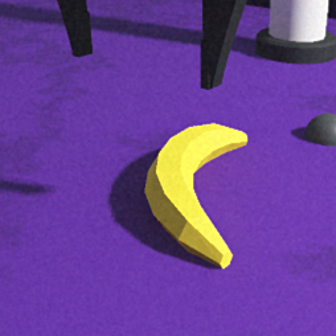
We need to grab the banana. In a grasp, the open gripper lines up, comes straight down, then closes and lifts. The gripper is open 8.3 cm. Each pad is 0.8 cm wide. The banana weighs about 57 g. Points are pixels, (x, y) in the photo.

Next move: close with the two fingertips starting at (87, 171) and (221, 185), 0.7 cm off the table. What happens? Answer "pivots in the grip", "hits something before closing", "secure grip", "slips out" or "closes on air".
secure grip
